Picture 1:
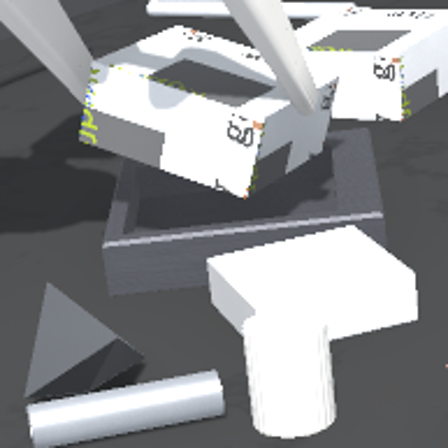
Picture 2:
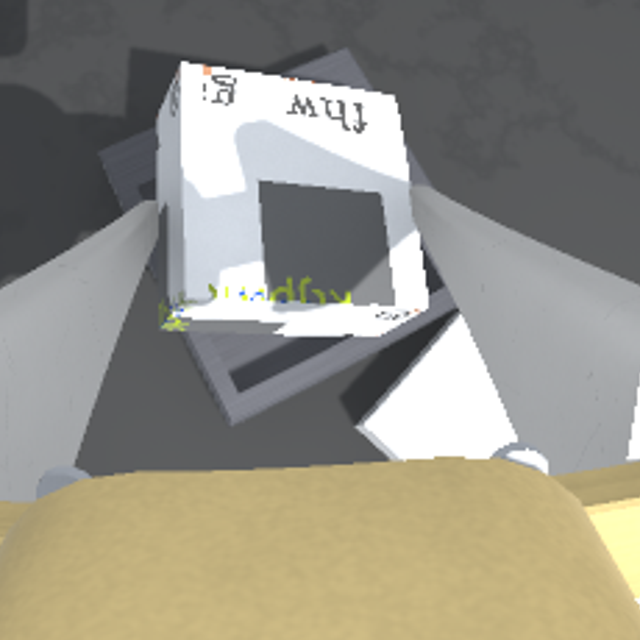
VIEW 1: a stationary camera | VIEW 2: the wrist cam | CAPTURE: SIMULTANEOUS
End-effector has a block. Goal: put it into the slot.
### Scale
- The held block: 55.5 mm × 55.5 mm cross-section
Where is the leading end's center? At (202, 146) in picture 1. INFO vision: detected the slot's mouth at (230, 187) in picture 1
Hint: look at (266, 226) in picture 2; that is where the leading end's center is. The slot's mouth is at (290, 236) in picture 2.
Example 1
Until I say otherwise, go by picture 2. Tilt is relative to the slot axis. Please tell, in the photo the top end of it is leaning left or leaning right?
right

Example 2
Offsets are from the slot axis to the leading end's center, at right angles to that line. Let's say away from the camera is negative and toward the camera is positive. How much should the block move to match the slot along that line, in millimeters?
-3 mm

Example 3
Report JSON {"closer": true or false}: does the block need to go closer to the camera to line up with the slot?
{"closer": false}

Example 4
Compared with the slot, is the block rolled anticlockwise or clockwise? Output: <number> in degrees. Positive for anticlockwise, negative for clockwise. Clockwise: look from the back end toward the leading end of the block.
-24

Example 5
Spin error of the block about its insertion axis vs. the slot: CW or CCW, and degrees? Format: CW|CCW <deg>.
CW 24

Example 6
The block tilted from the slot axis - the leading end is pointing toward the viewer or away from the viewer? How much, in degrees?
10° toward

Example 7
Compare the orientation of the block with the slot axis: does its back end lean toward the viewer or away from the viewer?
Away
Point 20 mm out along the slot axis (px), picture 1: (223, 124)
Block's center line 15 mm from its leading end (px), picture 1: (212, 99)
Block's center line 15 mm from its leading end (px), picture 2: (288, 201)
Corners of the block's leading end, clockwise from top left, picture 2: (157, 116), (353, 142), (377, 336), (158, 330)
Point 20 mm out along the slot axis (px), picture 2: (298, 212)
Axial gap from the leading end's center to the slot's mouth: 13 mm
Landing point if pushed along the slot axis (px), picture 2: (263, 241)
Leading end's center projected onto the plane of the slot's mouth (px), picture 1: (207, 188)
